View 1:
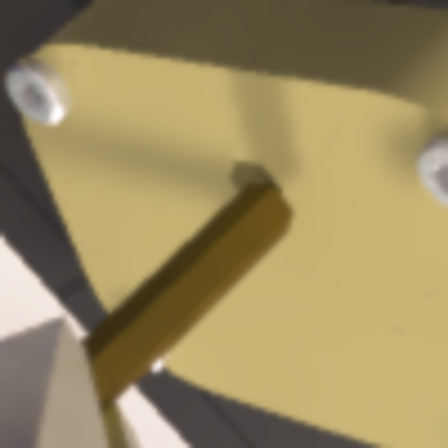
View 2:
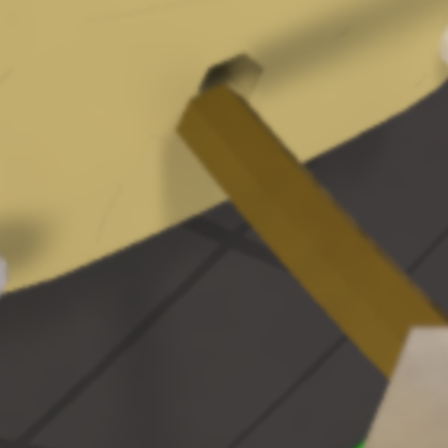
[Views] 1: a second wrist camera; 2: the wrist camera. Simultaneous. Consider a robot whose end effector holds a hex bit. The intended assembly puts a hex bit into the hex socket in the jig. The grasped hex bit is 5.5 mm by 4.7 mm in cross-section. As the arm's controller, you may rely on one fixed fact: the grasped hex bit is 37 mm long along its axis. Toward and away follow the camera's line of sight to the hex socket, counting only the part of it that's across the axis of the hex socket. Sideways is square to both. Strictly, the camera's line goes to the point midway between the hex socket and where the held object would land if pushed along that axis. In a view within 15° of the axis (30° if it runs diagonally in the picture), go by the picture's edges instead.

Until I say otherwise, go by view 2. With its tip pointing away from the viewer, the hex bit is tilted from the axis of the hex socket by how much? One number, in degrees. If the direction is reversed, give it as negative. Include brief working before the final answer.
If it were straight, the hex bit would be seen about 53° from end-on
It's seen about 56° from end-on
Its rear end leans 56 - 53 = 3° away from the viewer, so its tip points toward the viewer
Answer: -3

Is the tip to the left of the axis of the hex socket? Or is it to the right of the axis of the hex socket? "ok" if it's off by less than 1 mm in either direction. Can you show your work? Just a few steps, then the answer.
Tip at (207, 110), hex socket at (228, 85)
Gap along the axis ≈ 1.6 mm
Pushed straight in, it lands at (195, 96)
Its miss has a component of 32.8 px to the left
Scale that way ≈ 14.12 px/mm
Offset = 32.8 / 14.12 = 2.3 mm
Answer: Left

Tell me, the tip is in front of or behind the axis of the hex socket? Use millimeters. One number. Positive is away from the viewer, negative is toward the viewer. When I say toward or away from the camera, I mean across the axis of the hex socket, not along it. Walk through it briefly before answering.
View 2: tip at (207, 110), hex socket at (228, 85)
View 1: tip at (271, 204), hex socket at (256, 185)
Let g be the gap along the axis, d the offset away from view 2's camera, and s the offset to the right in view 2
s ≈ -2.3 mm
In view 2 it looks 0.4 mm out along the axis: 0.79 g + 0.61 d + 0.01 s = 0.4
In view 1 it looks 2.1 mm across the axis (right is positive): -0.94 d - 0.33 s = 2.1
Solving: g = 1.6 mm, d = -1.4 mm
Answer: -1.4

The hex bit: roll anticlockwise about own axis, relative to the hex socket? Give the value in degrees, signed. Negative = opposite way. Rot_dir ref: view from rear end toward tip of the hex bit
2

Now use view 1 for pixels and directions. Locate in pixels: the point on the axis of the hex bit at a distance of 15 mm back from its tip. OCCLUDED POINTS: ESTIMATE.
(162, 310)

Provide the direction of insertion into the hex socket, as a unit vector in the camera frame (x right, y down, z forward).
[0.64, -0.58, 0.51]

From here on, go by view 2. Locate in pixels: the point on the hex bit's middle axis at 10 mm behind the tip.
(293, 212)

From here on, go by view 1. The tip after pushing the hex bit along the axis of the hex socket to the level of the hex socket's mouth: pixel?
(281, 193)

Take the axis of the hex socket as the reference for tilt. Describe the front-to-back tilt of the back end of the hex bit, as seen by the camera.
Leaning toward the camera

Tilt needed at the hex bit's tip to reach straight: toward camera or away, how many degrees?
Toward, 2°
